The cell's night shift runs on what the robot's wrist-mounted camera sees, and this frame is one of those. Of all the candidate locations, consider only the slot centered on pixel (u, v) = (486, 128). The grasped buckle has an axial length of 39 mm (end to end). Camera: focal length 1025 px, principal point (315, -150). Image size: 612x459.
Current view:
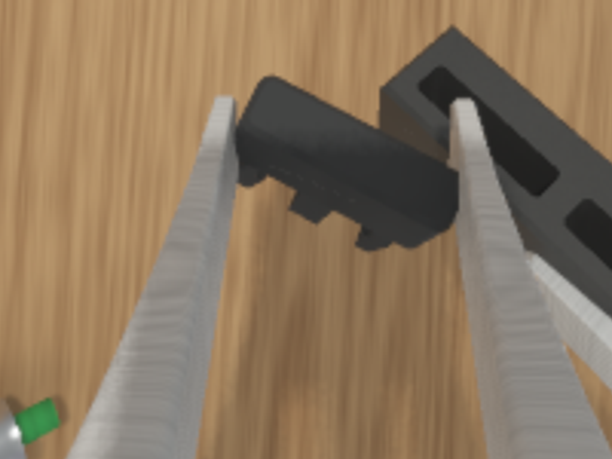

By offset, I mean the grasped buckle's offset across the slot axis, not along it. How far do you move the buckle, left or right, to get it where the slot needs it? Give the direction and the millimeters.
28.8 mm right
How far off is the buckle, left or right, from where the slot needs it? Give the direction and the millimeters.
28.8 mm left
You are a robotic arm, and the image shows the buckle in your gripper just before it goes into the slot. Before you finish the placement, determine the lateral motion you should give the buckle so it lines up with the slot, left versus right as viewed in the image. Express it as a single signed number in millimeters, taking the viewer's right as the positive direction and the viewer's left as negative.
+28.8 mm
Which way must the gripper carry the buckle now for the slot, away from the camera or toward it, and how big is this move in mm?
Away from the camera, 19.2 mm.
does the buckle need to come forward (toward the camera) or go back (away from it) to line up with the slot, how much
back, 19.2 mm
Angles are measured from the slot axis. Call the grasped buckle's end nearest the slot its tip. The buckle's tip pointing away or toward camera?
away
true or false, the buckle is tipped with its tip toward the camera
false
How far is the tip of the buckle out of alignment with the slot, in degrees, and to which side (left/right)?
12 degrees, left
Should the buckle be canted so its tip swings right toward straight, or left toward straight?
Right
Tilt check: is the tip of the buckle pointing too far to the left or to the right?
left
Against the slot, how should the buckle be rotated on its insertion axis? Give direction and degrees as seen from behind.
Clockwise 23°
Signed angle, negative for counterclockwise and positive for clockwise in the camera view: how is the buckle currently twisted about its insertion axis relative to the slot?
-23°
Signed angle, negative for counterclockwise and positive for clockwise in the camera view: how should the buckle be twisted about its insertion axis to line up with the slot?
23°
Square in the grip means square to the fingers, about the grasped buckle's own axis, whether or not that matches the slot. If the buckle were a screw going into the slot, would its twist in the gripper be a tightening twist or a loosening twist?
It would be a tightening twist of 24 degrees.
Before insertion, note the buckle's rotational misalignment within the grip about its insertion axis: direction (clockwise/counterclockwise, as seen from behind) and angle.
Clockwise, 24°
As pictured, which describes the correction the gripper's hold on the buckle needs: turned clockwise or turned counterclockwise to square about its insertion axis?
It needs to be turned counterclockwise.
